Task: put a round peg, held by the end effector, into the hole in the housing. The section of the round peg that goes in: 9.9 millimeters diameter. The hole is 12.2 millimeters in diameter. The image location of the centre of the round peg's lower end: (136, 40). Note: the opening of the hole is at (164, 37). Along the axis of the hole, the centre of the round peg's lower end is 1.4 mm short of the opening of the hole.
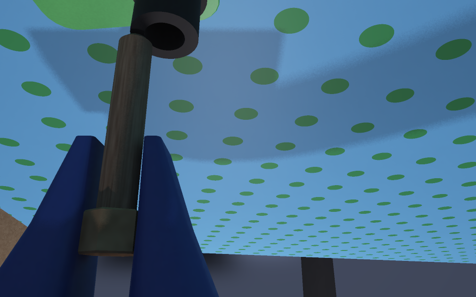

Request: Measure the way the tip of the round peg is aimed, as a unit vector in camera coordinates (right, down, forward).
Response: [0.00, -0.94, 0.34]
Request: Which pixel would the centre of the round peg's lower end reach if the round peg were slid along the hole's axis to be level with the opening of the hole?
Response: (137, 36)
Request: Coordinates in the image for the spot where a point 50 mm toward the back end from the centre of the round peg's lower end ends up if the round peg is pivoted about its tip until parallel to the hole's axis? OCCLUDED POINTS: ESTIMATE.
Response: (111, 199)
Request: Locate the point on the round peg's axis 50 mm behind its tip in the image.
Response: (117, 203)
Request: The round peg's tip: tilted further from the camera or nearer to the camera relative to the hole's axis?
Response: nearer
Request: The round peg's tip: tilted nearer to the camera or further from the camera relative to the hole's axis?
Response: nearer
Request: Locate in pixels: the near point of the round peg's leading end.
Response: (137, 33)
